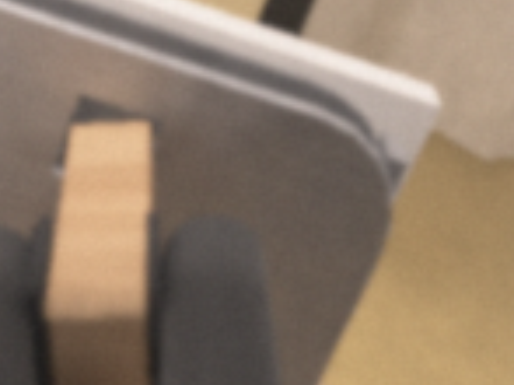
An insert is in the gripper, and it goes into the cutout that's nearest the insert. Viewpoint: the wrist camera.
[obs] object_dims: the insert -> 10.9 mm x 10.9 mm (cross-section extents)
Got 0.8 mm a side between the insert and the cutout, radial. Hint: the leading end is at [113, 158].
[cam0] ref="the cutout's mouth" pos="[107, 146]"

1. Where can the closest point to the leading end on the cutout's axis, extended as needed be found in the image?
[106, 152]

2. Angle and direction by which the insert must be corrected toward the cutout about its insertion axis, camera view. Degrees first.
22° clockwise

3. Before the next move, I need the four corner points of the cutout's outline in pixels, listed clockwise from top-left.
[79, 93], [162, 122], [133, 196], [53, 170]

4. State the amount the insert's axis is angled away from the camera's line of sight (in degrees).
23

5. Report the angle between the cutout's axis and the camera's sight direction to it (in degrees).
22

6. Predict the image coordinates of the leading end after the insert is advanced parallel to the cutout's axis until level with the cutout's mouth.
[113, 152]

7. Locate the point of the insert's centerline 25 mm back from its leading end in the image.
[107, 235]

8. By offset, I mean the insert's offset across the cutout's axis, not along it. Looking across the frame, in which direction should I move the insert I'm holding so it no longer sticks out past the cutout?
To the left.

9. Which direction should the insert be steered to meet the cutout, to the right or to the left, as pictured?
It should be steered to the left.

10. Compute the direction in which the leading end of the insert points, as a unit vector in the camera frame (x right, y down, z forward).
[0.04, -0.48, 0.87]

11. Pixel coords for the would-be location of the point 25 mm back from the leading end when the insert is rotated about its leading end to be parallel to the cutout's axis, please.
[103, 233]

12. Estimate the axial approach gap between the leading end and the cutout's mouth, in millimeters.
2

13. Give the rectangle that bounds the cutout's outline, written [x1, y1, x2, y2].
[53, 93, 162, 196]
